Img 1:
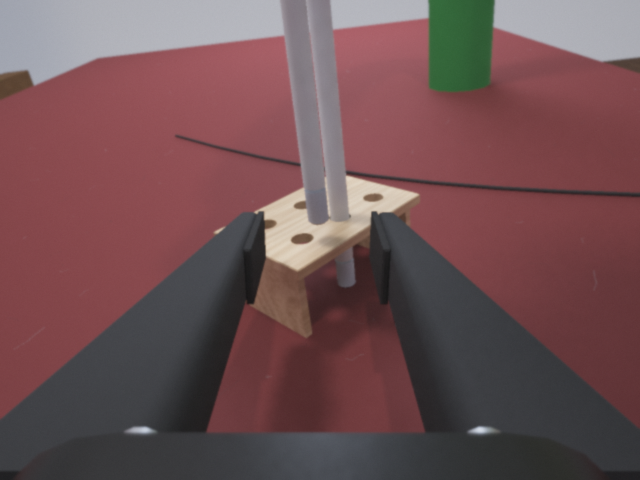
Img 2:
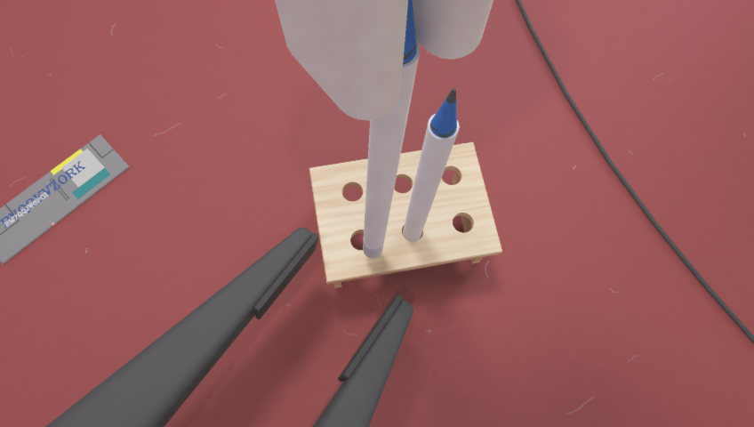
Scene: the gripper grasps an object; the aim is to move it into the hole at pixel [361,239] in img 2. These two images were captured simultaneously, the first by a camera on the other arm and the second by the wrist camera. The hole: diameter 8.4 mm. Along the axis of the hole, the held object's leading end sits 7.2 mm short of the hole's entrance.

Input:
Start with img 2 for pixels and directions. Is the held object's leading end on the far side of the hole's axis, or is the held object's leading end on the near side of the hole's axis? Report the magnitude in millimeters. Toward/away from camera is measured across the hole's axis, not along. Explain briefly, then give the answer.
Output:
Img 2: bottom at (372, 249), hole at (361, 239)
Img 1: bottom at (318, 221), hole at (302, 238)
Let g be the gap along the axis, d the offset away from img 2's camera, and s the offset to the right in img 2
s ≈ 4.3 mm
In img 2 it looks -3.6 mm out along the axis: 0.27 g + 0.96 d - 0.04 s = -3.6
In img 1 it looks 4.9 mm out along the axis: 0.88 g + 0.42 d + 0.24 s = 4.9
Solving: g = 7.0 mm, d = -5.6 mm
Final answer: 5.6 mm to the near side

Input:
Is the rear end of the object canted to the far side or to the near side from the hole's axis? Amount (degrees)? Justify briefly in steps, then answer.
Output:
If it were straight, the object would be seen about 15° from end-on
It's seen about 16° from end-on
Its rear end leans 16 - 15 = 1° to the far side, so its bottom points to the near side
Final answer: 1 deg to the far side
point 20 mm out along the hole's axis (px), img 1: (294, 187)
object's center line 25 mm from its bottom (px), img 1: (310, 151)
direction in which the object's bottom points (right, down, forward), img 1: [0.10, 0.88, 0.46]
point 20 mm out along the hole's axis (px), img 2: (360, 224)
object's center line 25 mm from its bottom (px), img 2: (375, 228)
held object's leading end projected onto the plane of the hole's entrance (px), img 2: (372, 254)
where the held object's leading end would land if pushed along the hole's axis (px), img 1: (321, 239)

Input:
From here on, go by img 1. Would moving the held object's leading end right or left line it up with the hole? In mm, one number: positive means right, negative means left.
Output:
-6.6

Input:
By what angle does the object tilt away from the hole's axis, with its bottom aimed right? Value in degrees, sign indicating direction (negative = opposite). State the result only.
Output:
0
